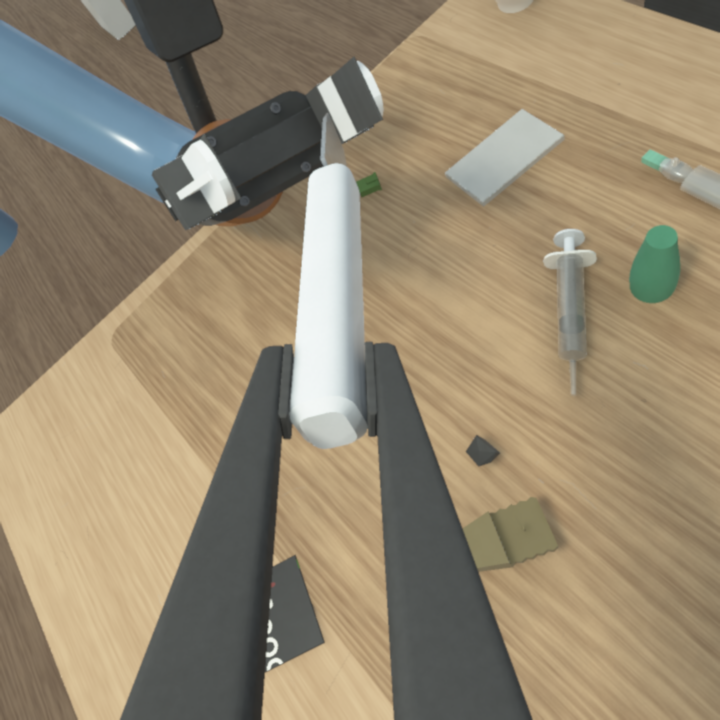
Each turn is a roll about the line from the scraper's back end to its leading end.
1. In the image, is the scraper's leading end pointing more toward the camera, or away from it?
away
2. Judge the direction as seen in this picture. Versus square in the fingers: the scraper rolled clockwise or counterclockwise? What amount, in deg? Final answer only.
20 degrees counterclockwise
